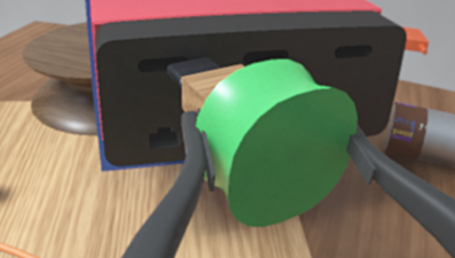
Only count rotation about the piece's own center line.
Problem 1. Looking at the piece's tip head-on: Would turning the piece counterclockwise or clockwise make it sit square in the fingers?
Counterclockwise
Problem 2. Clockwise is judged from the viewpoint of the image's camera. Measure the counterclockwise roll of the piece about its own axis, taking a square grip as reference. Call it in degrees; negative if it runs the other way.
+3.9
